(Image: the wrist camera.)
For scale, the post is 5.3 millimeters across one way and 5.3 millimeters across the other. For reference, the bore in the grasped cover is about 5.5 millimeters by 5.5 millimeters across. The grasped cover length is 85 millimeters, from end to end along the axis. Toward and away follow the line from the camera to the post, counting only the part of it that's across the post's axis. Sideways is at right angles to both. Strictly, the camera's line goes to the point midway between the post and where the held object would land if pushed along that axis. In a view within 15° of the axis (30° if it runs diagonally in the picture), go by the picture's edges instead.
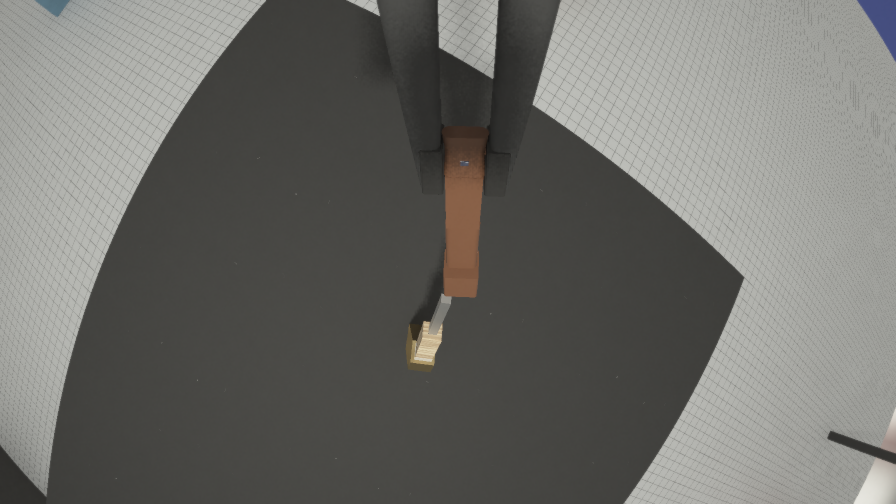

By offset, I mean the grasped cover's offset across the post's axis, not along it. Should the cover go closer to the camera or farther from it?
Farther
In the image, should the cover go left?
Yes
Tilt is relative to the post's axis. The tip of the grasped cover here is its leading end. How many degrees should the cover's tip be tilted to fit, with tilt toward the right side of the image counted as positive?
-11°
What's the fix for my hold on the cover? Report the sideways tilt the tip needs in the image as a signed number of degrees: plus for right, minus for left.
-11°
